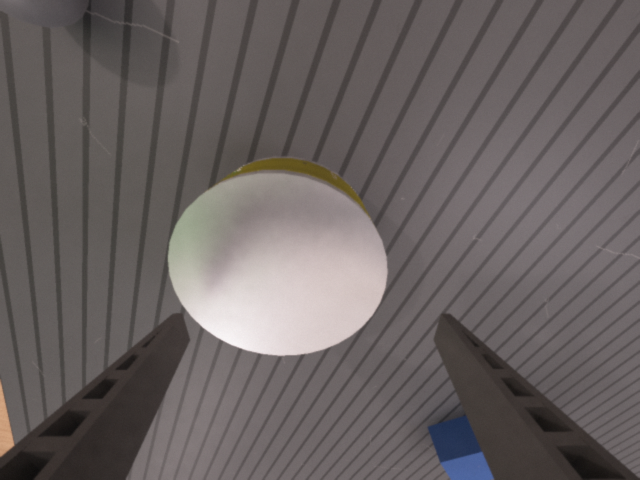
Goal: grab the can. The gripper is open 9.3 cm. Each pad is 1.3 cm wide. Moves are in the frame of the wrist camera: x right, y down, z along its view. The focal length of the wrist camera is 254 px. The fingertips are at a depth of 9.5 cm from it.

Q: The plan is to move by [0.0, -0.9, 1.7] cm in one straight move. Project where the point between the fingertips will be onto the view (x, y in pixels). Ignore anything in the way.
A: [313, 293]

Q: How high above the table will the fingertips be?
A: 2.9 cm

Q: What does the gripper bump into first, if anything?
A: The can
